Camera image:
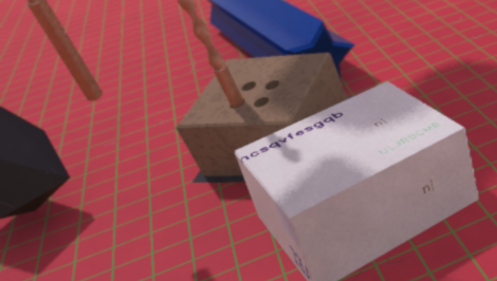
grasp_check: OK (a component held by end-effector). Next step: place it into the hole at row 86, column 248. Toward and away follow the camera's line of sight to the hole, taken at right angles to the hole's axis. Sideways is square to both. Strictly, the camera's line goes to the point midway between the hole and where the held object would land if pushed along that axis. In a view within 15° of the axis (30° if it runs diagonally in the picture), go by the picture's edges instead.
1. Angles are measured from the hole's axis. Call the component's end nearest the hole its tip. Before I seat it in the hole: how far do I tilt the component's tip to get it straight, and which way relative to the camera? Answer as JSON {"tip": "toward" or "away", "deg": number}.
{"tip": "toward", "deg": 4}
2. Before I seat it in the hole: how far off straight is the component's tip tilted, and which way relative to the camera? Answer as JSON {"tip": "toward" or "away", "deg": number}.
{"tip": "away", "deg": 4}
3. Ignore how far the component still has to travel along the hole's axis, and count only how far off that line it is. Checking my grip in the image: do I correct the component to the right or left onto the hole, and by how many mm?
Right, 34.7 mm
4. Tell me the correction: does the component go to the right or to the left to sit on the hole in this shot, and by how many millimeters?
To the right, 34.7 millimeters
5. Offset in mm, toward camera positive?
9.8 mm
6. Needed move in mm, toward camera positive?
-9.8 mm
